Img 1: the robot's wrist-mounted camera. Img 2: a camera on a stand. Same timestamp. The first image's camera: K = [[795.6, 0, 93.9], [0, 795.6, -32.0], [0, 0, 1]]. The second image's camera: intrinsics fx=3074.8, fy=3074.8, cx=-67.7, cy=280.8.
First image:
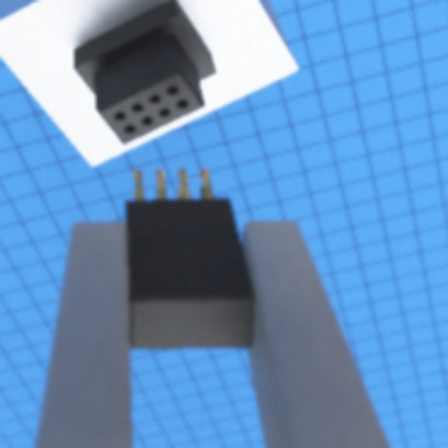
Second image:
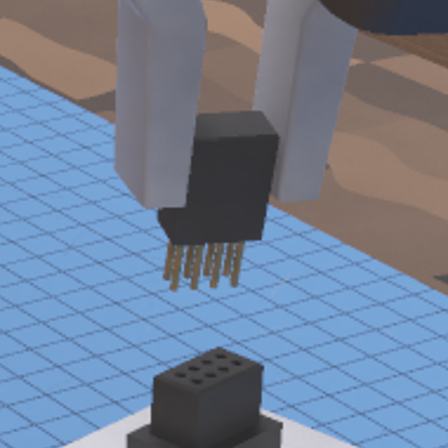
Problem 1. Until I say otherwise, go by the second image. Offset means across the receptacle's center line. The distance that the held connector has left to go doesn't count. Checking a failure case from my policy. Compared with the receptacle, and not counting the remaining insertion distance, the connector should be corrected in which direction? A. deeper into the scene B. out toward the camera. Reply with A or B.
B

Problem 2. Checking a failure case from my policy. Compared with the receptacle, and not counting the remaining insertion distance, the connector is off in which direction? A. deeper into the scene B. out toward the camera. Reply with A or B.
A

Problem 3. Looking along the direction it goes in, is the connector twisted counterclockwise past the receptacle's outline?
No.

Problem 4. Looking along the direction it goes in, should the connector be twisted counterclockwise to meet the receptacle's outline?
Yes.

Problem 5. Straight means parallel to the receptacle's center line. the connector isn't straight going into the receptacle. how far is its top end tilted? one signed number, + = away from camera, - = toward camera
-9°

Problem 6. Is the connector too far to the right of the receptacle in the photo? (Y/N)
N

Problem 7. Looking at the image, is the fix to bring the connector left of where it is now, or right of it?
The fix is to bring it right.

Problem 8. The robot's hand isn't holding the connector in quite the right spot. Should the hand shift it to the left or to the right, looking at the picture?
It should shift it to the right.

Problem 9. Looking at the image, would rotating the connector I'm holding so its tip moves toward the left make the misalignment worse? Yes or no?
Yes

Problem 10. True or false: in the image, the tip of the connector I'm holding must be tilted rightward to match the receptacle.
True
